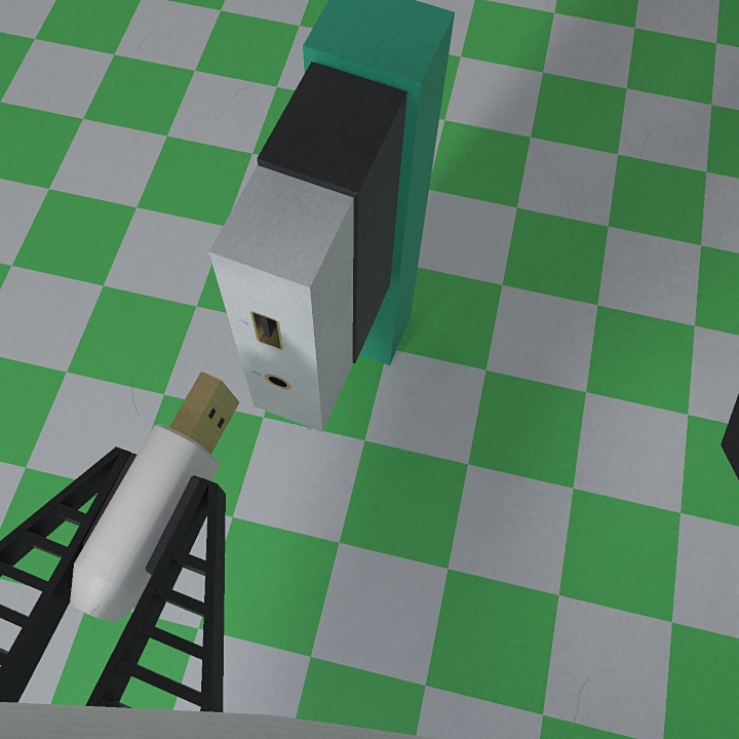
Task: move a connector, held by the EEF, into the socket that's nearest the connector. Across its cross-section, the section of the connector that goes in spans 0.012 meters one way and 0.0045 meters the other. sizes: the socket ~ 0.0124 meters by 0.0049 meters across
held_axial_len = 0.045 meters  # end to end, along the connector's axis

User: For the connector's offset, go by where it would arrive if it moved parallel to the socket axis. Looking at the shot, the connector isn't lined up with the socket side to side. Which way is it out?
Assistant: Left
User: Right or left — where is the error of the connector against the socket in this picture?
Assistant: Left
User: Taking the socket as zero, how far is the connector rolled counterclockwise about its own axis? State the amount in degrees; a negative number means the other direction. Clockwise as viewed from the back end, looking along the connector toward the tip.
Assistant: 7
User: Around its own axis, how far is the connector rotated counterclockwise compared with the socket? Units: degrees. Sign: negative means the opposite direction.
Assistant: 7
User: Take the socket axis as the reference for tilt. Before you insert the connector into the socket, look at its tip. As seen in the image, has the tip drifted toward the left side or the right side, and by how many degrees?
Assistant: The right side, 2 degrees
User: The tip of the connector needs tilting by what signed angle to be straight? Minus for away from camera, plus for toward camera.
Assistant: -6°
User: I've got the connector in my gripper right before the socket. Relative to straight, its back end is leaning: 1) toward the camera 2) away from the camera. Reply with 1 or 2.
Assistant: 2
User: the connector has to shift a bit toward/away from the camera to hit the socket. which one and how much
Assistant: away, 4.0 mm
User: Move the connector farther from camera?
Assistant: Yes
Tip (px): (221, 387)
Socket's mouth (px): (267, 331)
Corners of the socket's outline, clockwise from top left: (252, 312), (276, 320), (281, 348), (259, 340)
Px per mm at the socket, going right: 5.1
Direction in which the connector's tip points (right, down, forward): [0.43, -0.85, 0.29]
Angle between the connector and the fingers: 7 degrees
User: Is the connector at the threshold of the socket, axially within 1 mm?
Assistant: No
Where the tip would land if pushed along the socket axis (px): (256, 317)
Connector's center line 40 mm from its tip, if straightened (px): (117, 591)
